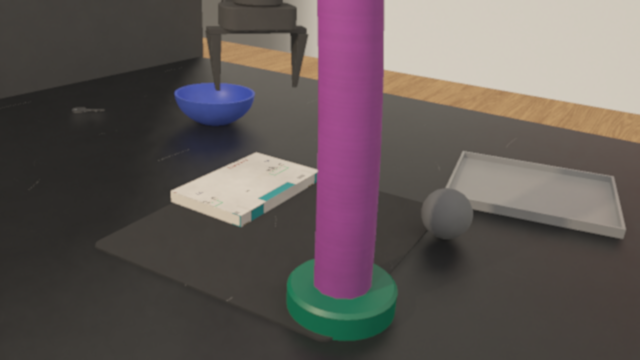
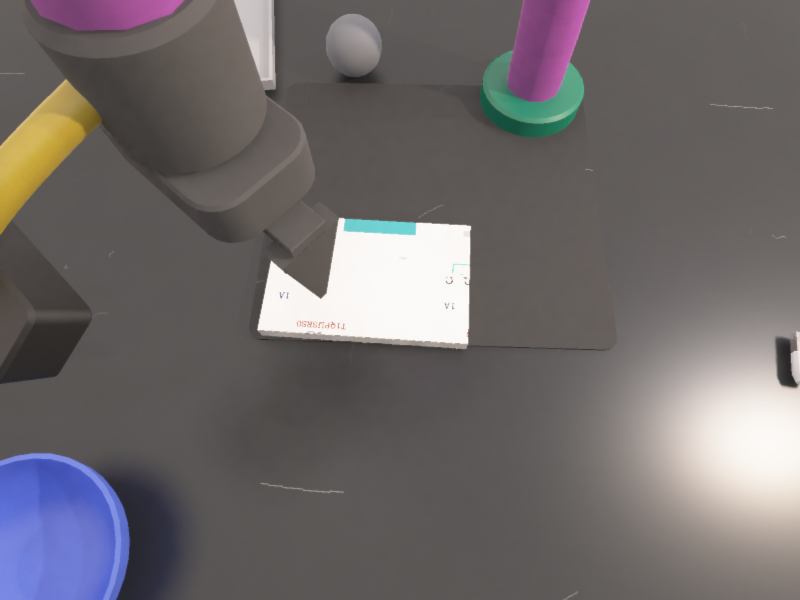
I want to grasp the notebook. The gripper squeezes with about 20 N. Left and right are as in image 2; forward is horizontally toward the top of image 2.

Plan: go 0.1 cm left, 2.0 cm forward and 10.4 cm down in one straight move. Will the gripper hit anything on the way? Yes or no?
Yes
